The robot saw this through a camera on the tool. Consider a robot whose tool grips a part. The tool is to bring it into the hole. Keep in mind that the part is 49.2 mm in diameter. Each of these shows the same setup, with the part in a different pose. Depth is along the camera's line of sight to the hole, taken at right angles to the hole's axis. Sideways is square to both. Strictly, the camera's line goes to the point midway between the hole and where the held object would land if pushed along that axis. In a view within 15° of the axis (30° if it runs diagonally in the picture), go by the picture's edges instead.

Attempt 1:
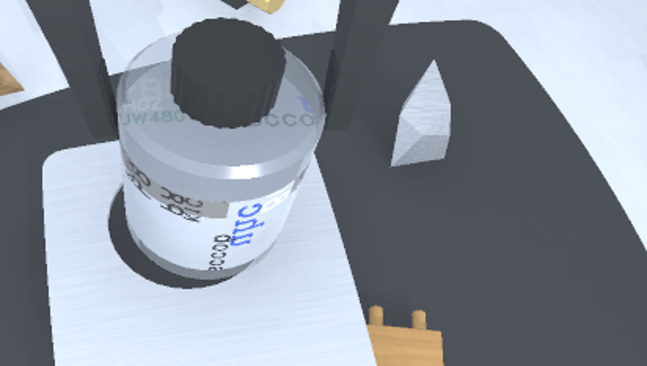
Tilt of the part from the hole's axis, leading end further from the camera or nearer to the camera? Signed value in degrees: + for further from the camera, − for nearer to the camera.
1
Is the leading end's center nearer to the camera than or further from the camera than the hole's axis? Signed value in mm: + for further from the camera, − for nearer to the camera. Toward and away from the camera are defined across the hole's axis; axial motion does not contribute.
0.8
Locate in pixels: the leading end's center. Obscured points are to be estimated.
[204, 211]

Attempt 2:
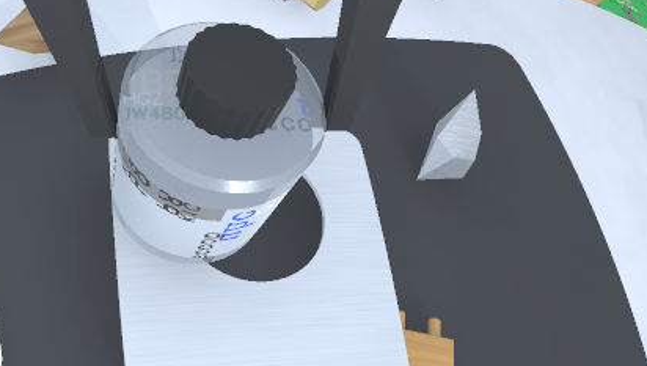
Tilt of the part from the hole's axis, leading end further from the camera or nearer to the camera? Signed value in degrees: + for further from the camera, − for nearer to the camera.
4
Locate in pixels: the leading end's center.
[188, 193]

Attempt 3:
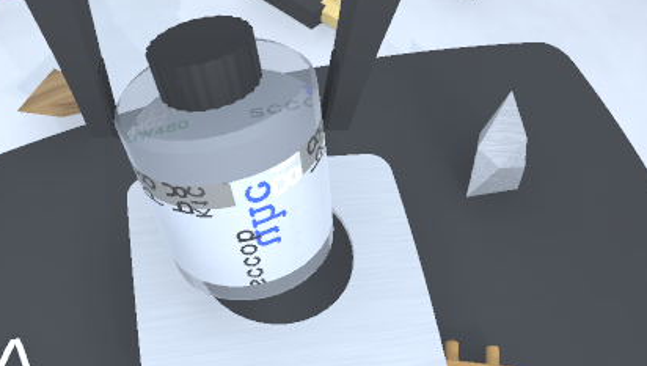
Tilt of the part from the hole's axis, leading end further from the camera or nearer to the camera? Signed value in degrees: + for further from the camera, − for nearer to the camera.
-13
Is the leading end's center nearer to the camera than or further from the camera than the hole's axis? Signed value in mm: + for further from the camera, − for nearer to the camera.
-2.0
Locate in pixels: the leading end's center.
[252, 239]

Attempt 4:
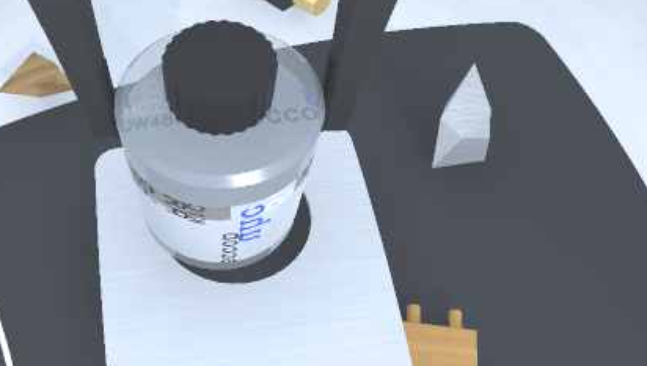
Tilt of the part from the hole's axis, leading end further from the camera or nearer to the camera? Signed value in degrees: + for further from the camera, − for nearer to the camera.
6
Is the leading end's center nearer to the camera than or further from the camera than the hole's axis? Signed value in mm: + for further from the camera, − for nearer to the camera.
0.2
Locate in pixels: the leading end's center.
[219, 200]

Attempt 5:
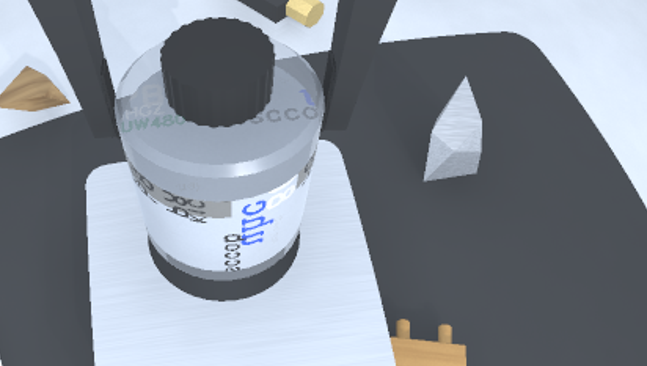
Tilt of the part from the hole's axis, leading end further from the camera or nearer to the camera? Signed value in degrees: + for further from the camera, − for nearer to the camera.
0
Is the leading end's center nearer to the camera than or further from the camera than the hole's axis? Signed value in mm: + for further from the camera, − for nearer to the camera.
0.0
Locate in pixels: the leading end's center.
[223, 212]

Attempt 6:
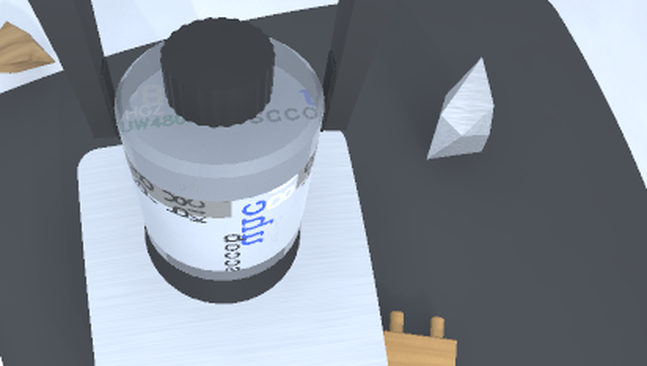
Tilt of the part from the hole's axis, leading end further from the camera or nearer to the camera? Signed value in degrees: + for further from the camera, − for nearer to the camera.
-12
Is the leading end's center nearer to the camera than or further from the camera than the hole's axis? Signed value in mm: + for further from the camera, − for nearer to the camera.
2.7
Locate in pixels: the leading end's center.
[223, 212]

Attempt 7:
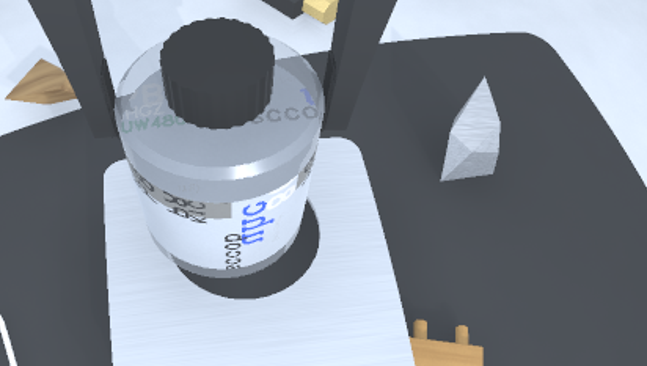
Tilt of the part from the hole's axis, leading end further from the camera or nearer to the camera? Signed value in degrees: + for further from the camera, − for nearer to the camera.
1
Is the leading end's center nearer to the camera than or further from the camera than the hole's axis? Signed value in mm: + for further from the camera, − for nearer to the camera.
1.2
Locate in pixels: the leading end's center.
[223, 209]
